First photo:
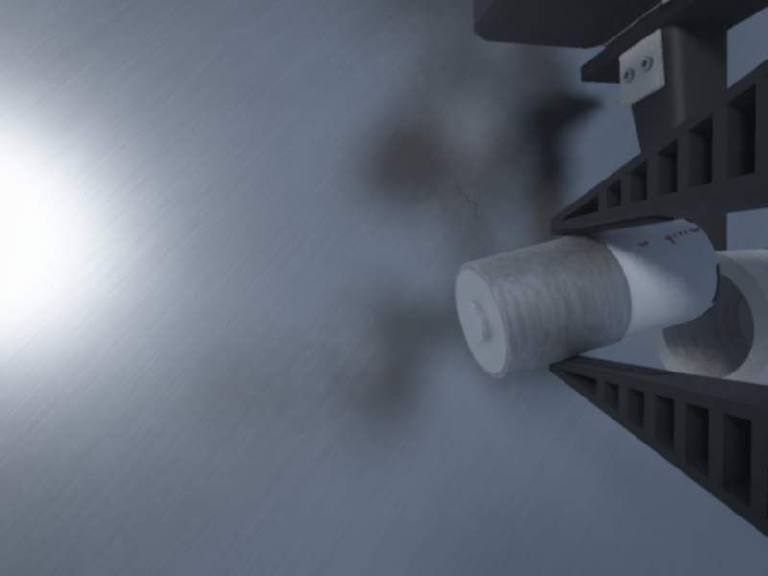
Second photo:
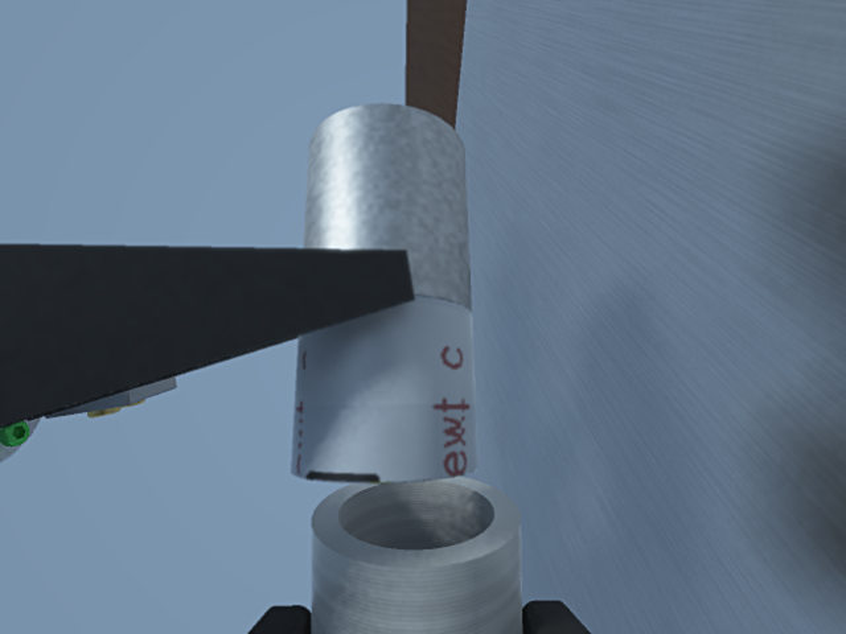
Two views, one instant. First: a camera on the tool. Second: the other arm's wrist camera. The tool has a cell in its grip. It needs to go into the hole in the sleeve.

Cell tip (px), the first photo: (672,266)
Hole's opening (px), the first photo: (702,324)
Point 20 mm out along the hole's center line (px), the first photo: (631,329)
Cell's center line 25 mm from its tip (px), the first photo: (579,292)
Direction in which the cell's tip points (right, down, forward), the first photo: [0.95, -0.25, 0.18]
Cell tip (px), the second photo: (386,469)
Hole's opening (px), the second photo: (416,508)
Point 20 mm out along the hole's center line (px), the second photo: (415,394)
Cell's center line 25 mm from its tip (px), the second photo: (387,299)
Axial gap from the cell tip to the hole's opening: 0.0118 m
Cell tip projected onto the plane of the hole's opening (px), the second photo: (386,554)
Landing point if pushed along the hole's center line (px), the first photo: (715,264)

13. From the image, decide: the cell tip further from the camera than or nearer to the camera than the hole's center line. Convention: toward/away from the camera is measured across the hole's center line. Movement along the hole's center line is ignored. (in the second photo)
Nearer

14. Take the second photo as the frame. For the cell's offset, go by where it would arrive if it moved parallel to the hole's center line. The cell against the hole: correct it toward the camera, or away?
away

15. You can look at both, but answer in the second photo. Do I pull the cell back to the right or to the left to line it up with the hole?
right

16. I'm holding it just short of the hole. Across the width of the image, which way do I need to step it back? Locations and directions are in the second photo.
To the right.

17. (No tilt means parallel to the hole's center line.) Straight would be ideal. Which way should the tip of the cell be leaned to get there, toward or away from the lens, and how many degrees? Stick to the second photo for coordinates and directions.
Away from the lens, 11°

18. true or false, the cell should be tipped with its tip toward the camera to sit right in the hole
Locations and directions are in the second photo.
false

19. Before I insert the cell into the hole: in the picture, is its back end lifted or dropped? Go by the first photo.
Dropped

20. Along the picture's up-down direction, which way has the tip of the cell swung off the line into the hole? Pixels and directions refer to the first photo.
Upward
